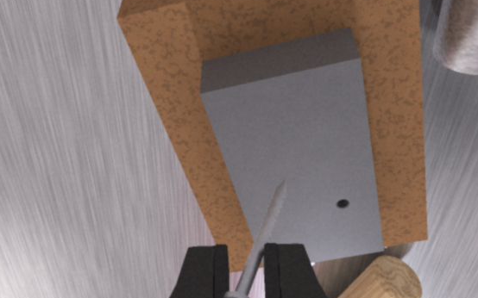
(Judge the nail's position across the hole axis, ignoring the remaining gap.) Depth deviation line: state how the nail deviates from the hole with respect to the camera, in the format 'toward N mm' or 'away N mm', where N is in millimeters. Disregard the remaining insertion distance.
toward 25.2 mm

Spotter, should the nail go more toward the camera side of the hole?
No

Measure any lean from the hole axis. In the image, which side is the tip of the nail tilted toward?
Right

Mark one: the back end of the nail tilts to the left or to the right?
left

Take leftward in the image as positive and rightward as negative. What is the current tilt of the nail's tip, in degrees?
-18°

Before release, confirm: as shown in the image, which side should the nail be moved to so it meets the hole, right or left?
Right

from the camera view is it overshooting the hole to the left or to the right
to the left
